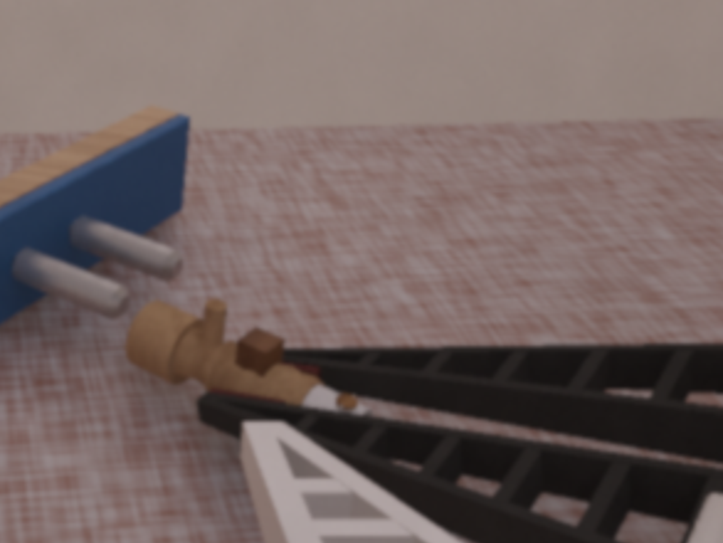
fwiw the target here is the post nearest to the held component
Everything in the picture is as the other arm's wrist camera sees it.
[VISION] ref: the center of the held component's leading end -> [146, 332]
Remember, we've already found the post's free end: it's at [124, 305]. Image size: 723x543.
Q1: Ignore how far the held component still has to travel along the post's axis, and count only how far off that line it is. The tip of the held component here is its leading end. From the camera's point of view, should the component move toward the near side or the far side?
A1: Toward the near side.

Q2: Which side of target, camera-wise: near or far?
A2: Far.

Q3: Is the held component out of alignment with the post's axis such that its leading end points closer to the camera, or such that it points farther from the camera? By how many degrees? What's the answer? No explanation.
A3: 2 degrees farther
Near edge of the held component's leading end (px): [129, 325]
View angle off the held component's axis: 61 degrees
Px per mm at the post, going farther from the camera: 1.9

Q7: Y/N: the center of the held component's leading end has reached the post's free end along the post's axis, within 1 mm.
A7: No
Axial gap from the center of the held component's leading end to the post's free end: 7 mm
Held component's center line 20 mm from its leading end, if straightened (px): [214, 360]
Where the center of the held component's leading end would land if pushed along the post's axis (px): [121, 322]
